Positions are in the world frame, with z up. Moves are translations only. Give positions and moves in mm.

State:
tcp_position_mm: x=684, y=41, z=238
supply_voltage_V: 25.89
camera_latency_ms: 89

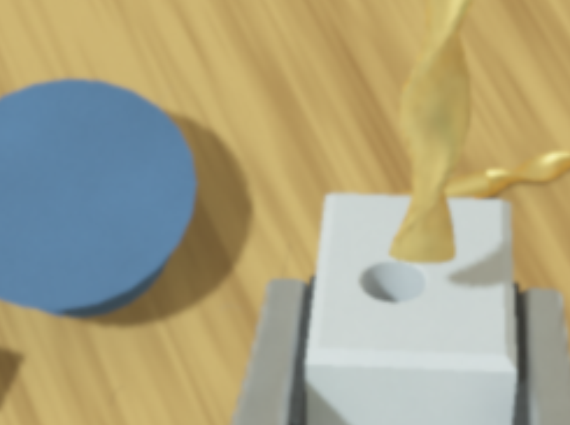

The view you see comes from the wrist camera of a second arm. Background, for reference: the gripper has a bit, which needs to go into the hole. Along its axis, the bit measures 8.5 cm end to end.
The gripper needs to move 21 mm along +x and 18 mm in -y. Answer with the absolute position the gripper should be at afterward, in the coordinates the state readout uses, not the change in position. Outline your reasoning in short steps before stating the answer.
Now at x=684, y=41, z=238
Move by x=21, y=-18, z=0
x: 684 + 21 = 705
y: 41 - 18 = 23
z: 238 + 0 = 238
So: x=705, y=23, z=238
